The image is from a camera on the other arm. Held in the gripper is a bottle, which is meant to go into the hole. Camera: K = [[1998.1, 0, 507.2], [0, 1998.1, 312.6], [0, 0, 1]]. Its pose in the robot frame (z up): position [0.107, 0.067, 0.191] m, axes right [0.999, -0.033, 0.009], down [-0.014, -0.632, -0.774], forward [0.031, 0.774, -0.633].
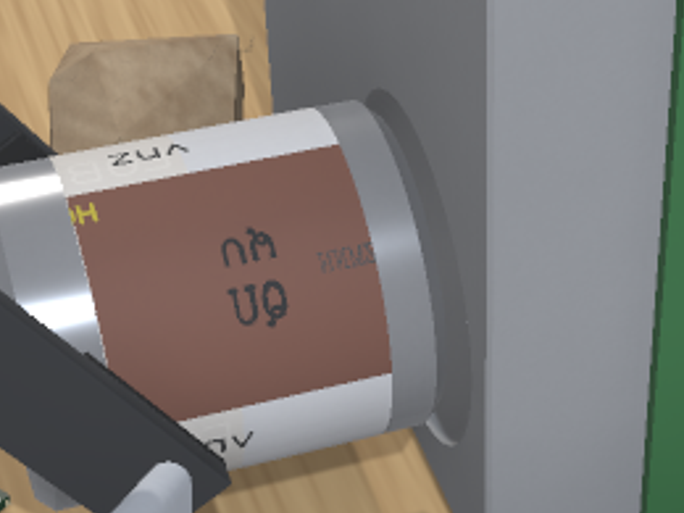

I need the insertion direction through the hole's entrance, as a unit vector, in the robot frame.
[0.95, 0.31, 0.00]

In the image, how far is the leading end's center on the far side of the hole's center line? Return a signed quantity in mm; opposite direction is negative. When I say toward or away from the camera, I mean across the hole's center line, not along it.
1

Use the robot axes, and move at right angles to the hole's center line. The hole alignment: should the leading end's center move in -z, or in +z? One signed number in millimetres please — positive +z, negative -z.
-1

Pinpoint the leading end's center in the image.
(398, 260)

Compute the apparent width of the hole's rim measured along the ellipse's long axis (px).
364

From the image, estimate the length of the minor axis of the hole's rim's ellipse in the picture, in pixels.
85

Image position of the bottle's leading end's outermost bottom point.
(430, 406)

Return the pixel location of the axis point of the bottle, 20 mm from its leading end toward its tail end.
(248, 292)

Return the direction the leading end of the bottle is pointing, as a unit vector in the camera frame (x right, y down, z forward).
[0.94, -0.21, 0.27]

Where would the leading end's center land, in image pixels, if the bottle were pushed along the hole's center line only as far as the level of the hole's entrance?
(408, 258)

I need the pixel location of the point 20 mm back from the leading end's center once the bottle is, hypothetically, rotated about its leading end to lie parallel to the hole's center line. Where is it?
(248, 292)
